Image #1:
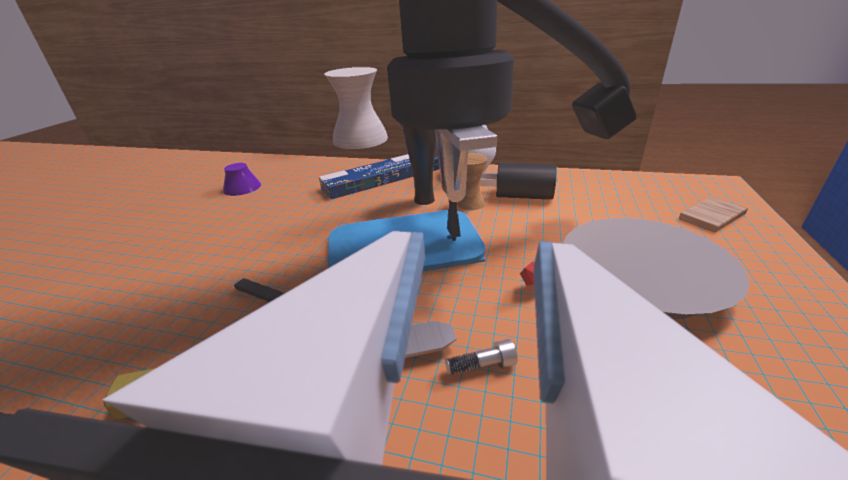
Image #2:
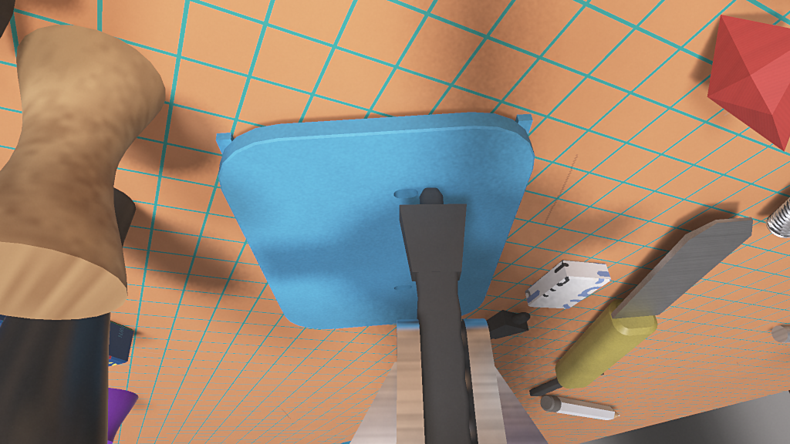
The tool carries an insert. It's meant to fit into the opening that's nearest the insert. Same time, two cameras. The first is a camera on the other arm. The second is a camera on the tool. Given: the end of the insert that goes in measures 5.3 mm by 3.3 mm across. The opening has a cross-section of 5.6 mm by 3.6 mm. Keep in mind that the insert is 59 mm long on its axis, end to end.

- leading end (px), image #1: (453, 240)
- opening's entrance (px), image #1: (449, 237)
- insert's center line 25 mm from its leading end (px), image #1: (452, 206)
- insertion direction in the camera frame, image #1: [0.05, 0.84, 0.53]
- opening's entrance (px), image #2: (405, 193)
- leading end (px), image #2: (430, 190)
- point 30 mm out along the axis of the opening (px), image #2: (420, 316)
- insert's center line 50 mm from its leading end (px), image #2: (445, 424)
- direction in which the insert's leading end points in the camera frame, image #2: [-0.01, -0.85, 0.53]
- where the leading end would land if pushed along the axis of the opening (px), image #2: (430, 187)
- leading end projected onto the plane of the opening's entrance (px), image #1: (453, 241)

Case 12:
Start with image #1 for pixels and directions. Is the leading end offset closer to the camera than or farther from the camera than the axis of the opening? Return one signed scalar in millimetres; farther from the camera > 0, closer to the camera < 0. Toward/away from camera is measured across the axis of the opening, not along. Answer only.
-5.0

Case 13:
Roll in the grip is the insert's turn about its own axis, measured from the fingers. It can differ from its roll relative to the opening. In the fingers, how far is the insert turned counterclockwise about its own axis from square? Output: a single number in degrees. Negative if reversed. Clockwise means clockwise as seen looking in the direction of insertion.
0

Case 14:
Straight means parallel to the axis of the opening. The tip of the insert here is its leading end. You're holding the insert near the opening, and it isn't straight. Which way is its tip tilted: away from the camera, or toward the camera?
toward

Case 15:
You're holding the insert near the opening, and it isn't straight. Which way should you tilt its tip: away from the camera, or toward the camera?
away

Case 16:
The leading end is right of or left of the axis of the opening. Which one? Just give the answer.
right

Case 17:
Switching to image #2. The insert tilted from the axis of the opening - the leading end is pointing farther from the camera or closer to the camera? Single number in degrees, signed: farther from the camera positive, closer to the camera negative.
1
